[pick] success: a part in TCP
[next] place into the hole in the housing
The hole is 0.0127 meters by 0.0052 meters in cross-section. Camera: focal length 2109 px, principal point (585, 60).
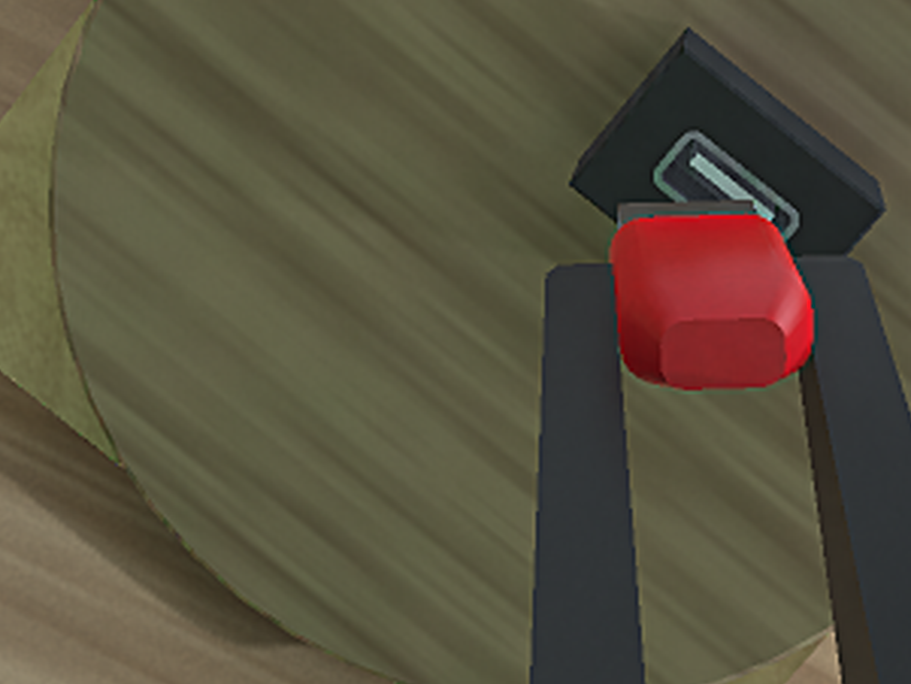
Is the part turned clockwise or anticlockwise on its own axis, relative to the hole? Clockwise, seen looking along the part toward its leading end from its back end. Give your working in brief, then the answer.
Across its leading end, its midline runs from (617, 228) to (753, 223)
Matched to the hole, that would run from (632, 184) to (738, 266)
So it's rolled about 40° anticlockwise
Final answer: anticlockwise
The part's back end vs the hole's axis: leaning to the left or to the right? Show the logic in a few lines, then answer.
Leading end at (685, 225)
30 mm back along its center line: (715, 328)
If it were straight, that would be at (671, 315)
The difference has a component of 44.3 px to the right
At about 13.52 px/mm, that's 44.3 / 13.52 = 3.3 mm
Its back end leans asin(3.3 / 30) = 6° that way, so its leading end points to the left
Final answer: right
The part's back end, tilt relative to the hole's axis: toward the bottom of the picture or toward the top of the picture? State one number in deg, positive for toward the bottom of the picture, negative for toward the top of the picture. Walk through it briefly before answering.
Leading end at (685, 225)
30 mm back along its center line: (715, 328)
If it were straight, that would be at (671, 315)
The difference has a component of 13.3 px toward the bottom of the picture
At about 13.12 px/mm, that's 13.3 / 13.12 = 1.0 mm
Its back end leans asin(1.0 / 30) = 2° that way, so its leading end points toward the top of the picture
Final answer: 2
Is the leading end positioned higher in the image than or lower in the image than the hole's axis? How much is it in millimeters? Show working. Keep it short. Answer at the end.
Leading end at (685, 225), hole at (726, 198)
Gap along the axis ≈ 18.3 mm
Pushed straight in, it lands at (691, 183)
Its miss has a component of 13.6 px toward the top of the picture
Scale that way ≈ 10.15 px/mm
Offset = 13.6 / 10.15 = 1.3 mm
Final answer: higher, 1.3 mm
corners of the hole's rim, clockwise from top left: (692, 136), (794, 219), (760, 259), (658, 177)
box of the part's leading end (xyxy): [616, 198, 753, 252]
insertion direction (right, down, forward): [0.08, -0.14, 0.99]
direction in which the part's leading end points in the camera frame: [-0.03, -0.18, 0.98]
